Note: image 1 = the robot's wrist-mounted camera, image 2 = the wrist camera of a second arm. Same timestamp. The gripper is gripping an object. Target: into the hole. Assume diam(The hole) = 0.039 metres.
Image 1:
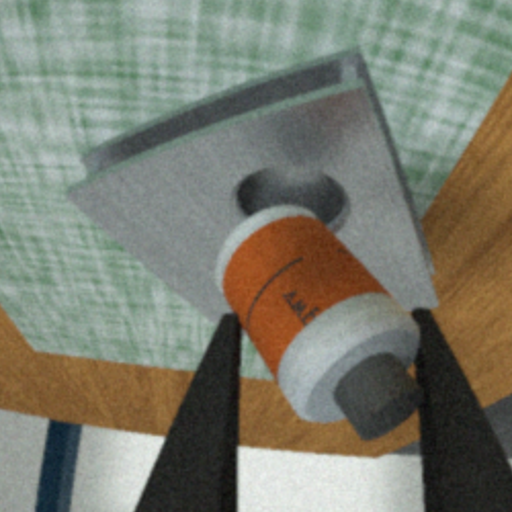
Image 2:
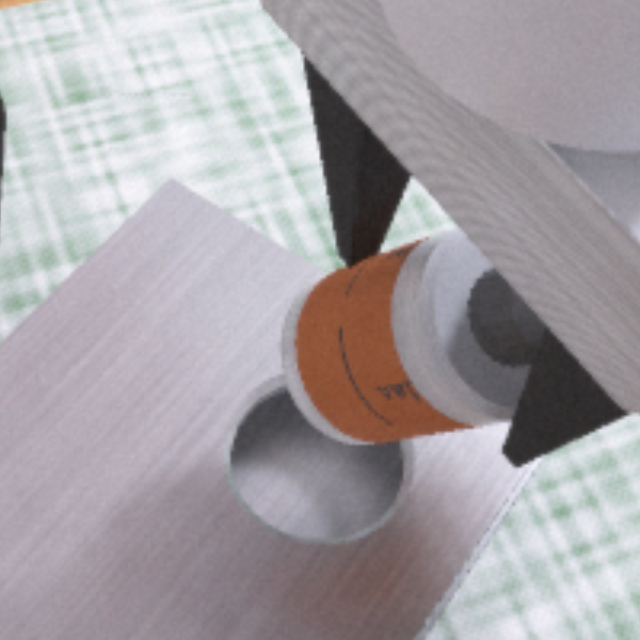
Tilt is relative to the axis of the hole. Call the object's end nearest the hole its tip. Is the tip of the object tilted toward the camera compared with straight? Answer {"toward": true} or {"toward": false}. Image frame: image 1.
{"toward": false}

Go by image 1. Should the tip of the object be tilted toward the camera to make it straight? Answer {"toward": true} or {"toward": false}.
{"toward": true}

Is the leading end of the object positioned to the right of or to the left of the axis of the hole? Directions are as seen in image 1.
left

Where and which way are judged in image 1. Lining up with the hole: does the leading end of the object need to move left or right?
right

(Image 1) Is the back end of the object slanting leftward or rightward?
It slants rightward.

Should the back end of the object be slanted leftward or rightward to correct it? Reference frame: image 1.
It should be slanted leftward.

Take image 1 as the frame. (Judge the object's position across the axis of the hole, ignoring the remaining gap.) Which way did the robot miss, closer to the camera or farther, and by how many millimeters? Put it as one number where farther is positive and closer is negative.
-8 mm

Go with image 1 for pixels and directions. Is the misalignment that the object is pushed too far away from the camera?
No

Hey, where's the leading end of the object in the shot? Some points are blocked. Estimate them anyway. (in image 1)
[268, 253]

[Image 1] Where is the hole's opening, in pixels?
[290, 208]

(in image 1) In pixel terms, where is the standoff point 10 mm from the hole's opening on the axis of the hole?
[288, 230]

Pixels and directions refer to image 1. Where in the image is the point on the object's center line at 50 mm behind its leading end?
[359, 371]

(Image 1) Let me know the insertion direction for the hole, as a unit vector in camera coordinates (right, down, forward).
[0.02, -0.90, 0.44]

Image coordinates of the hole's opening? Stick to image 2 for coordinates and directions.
[318, 452]

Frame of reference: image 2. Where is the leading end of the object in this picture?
[351, 357]

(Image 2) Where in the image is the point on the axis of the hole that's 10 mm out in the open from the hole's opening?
[322, 430]

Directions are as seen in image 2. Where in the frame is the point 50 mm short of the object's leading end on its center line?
[499, 318]

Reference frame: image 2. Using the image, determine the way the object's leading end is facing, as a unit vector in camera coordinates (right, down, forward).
[-0.52, 0.27, 0.81]

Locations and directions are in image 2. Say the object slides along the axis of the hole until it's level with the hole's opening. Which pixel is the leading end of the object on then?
[338, 418]

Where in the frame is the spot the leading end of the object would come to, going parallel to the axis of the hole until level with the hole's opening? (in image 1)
[275, 191]

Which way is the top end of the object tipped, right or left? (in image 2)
It's tipped right.
